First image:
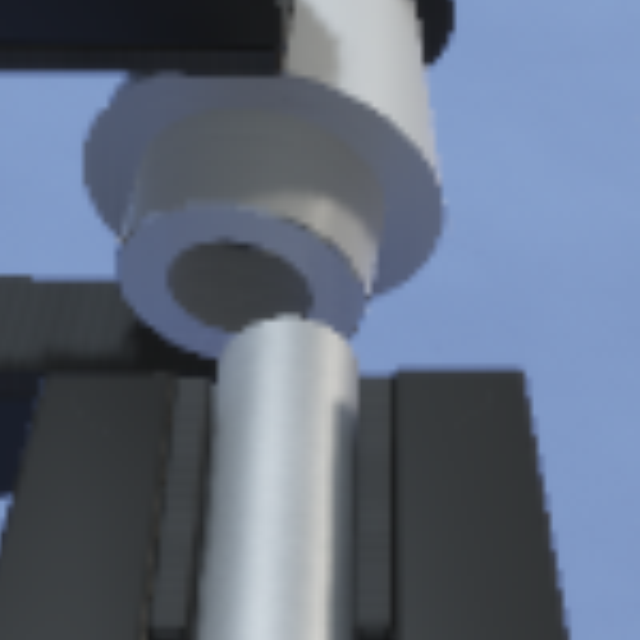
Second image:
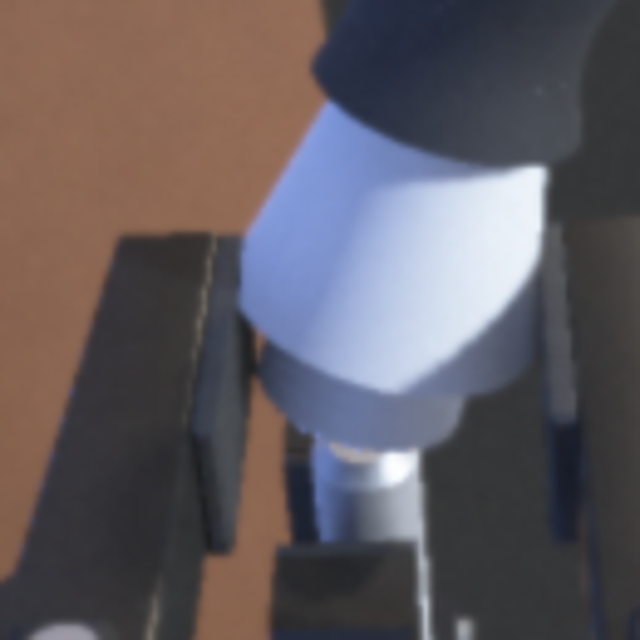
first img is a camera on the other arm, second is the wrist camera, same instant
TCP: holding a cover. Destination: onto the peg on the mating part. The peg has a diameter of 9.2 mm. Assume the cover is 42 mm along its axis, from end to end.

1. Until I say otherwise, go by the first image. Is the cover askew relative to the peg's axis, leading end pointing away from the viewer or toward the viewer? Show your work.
Leading end at (239, 289)
20 mm back along its center line: (291, 75)
If it were straight, that would be at (251, 141)
The difference has a component of 76.9 px toward the viewer
At about 12.08 px/mm, that's 76.9 / 12.08 = 6.4 mm
Its back end leans asin(6.4 / 20) = 19° that way, so its leading end points away from the viewer
Answer: away

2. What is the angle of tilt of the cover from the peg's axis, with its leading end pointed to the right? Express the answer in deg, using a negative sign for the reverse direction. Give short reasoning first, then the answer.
Leading end at (239, 289)
20 mm back along its center line: (291, 75)
If it were straight, that would be at (251, 141)
The difference has a component of 35.2 px to the right
At about 13.83 px/mm, that's 35.2 / 13.83 = 2.5 mm
Its back end leans asin(2.5 / 20) = 7° that way, so its leading end points to the left
Answer: -7

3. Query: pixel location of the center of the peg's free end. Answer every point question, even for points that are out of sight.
(289, 363)

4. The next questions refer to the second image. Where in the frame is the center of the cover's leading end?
(357, 392)

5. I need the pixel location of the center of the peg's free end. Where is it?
(363, 439)

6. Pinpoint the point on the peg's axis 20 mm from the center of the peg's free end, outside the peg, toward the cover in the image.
(348, 257)

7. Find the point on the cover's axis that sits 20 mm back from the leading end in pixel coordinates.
(420, 183)

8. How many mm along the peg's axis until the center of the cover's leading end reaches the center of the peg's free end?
8.7 mm

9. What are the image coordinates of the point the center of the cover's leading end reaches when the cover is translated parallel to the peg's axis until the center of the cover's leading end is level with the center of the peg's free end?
(363, 468)

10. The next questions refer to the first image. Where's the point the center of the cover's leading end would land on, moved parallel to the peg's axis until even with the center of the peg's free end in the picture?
(233, 362)
